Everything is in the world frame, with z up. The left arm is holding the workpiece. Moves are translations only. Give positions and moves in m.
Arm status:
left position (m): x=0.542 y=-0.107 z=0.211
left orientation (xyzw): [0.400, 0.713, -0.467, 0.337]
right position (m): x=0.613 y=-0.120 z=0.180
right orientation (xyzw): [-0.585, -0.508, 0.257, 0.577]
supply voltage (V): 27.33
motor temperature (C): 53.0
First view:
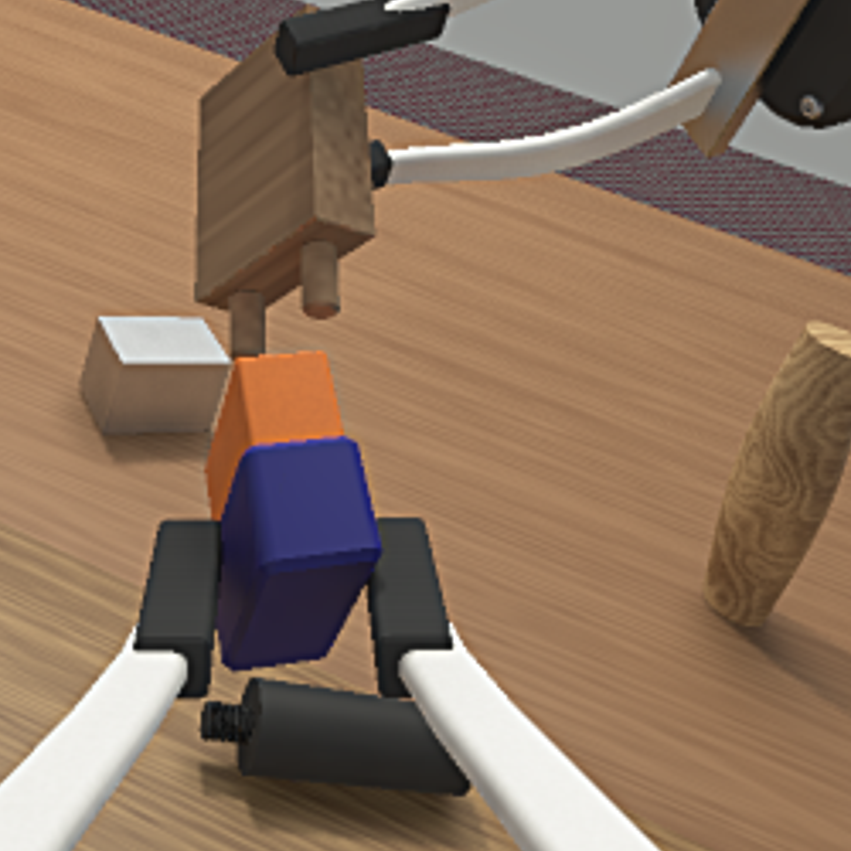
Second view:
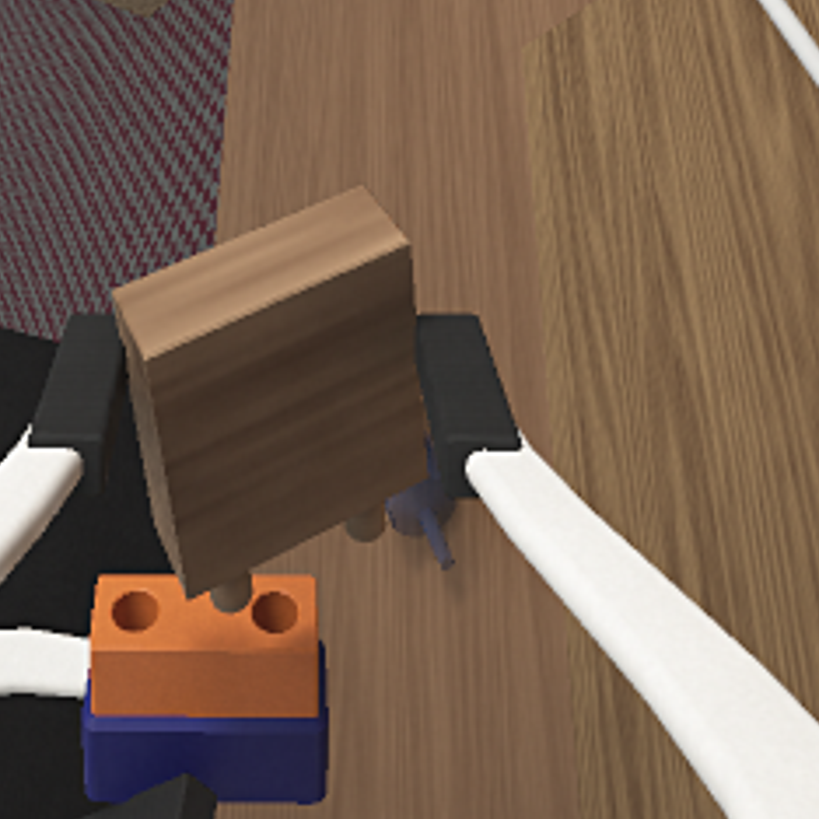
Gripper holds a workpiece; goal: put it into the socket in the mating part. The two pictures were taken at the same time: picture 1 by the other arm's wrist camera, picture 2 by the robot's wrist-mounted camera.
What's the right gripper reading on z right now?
0.180
